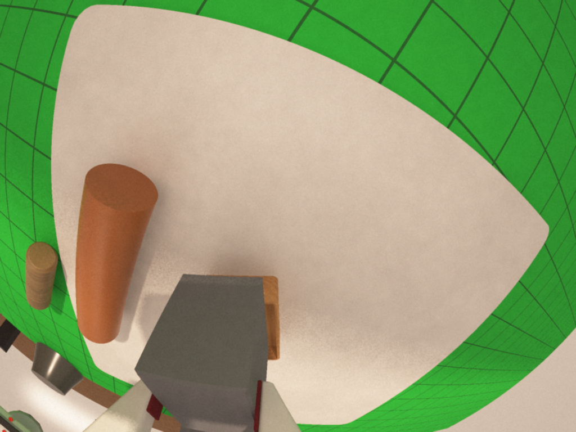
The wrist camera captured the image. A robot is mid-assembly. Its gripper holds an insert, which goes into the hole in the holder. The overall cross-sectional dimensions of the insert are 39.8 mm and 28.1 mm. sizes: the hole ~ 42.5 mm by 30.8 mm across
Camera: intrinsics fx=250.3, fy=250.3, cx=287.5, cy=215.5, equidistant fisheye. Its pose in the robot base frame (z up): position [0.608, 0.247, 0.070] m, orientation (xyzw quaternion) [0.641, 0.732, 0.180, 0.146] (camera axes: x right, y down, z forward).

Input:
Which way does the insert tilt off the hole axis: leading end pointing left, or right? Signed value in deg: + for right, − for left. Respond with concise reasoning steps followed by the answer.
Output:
Leading end at (229, 315)
30 mm back along its center line: (213, 382)
If it were straight, that would be at (216, 384)
The difference has a component of 2.8 px left
At about 3.29 px/mm, that's 2.8 / 3.29 = 0.9 mm
Its rear end leans asin(0.9 / 30) = 2° that way, so its leading end points right
So: 2
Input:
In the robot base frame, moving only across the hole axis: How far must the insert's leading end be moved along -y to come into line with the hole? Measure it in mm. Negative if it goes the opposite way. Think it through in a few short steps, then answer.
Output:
Move right ≈ 6.2 mm, along [0.10, 0.99, 0.00]
Move farther from the camera ≈ 18.1 mm, along [0.99, -0.10, 0.00]
y: 6.2 × 0.99 + 18.1 × -0.1 = 4.3 mm
So: -4.3
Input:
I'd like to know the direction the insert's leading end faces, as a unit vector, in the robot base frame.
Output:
[0.05, 0.02, -1.00]
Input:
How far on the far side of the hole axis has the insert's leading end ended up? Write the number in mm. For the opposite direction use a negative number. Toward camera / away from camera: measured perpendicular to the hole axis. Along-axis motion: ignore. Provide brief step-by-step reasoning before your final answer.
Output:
Leading end at (229, 315), hole at (241, 335)
Gap along the axis ≈ 4.3 mm
Pushed straight in, it lands at (231, 307)
Its miss has a component of 25.7 px closer to the camera
Scale that way ≈ 1.42 px/mm
Offset = 25.7 / 1.42 = 18.1 mm
So: -18.1
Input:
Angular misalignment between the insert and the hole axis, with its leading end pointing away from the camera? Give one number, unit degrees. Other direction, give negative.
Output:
3
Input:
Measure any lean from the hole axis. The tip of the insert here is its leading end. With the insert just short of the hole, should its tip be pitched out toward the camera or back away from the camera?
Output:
Out toward the camera
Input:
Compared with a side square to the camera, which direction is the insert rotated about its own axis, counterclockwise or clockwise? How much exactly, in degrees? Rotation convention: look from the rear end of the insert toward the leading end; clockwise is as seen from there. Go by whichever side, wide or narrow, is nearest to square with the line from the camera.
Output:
18° counterclockwise
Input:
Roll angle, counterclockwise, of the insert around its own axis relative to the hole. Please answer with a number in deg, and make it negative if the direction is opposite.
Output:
0
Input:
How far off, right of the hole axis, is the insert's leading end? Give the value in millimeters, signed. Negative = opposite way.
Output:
-6.2
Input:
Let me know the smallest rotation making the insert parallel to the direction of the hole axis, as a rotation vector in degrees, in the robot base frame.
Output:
[-1, 3, 0]
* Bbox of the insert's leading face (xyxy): [186, 274, 266, 345]
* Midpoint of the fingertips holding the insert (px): (211, 381)
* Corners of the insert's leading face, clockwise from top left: (186, 274), (260, 277), (266, 345), (207, 341)
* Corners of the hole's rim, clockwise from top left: (197, 301), (274, 304), (277, 359), (217, 356)
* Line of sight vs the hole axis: 55°
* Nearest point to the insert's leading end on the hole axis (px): (240, 342)
